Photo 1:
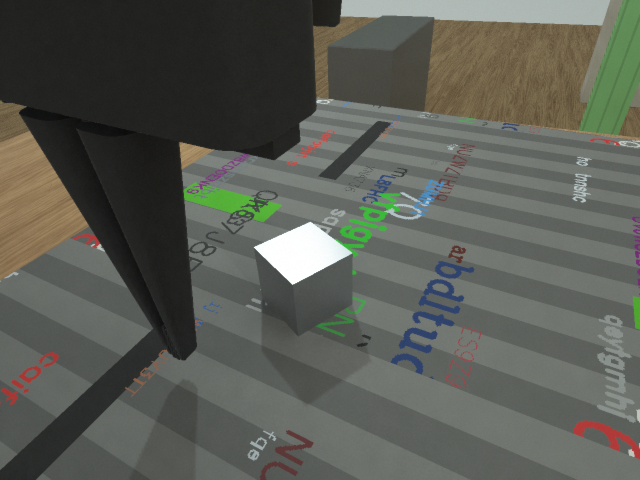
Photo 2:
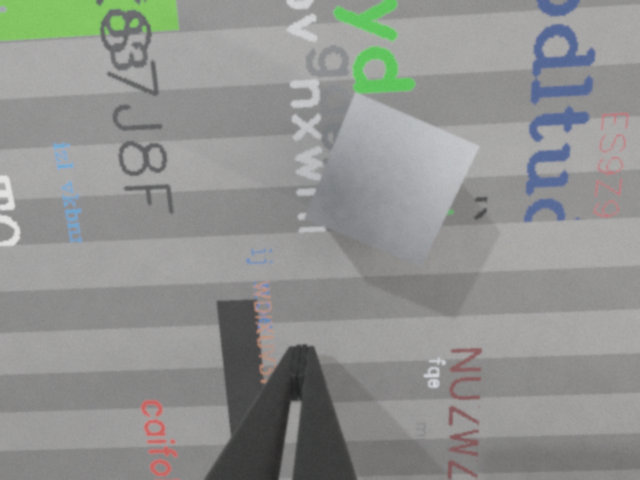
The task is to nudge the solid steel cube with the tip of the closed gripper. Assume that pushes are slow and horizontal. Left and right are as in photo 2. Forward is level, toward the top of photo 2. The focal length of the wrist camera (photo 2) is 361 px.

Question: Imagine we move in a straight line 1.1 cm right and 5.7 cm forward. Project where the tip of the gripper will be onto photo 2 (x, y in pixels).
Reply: (334, 190)

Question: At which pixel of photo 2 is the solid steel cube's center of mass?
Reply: (380, 181)

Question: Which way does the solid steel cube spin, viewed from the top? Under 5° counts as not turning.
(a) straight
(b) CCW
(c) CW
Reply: c

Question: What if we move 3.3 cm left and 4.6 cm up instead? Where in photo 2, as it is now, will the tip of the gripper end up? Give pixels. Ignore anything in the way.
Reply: (145, 454)

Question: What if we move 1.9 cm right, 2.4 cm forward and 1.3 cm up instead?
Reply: (363, 304)

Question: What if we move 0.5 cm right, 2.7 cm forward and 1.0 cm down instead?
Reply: (316, 271)
